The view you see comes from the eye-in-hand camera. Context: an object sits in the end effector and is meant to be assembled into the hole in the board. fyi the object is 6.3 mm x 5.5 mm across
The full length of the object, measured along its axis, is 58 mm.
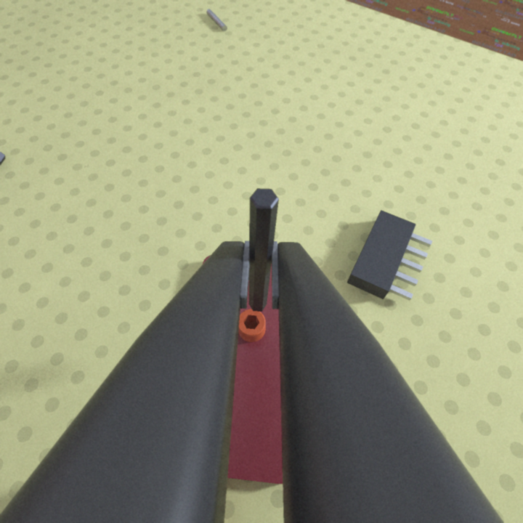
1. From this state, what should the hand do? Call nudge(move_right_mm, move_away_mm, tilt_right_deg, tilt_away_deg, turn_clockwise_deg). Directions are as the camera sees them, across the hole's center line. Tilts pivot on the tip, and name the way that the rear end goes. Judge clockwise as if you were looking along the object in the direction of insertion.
nudge(-2.7, 1.9, -2, 0, 5)
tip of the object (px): x=257, y=304
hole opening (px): x=251, y=321
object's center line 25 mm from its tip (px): x=259, y=270
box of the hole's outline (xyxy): [243, 314, 259, 329]
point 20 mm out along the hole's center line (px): x=249, y=302
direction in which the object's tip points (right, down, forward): [-0.04, 0.50, 0.87]
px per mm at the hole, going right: 2.5
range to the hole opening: 15.0 cm
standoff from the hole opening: 22 mm
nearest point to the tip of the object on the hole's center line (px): x=249, y=300
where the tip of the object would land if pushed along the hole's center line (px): x=258, y=325
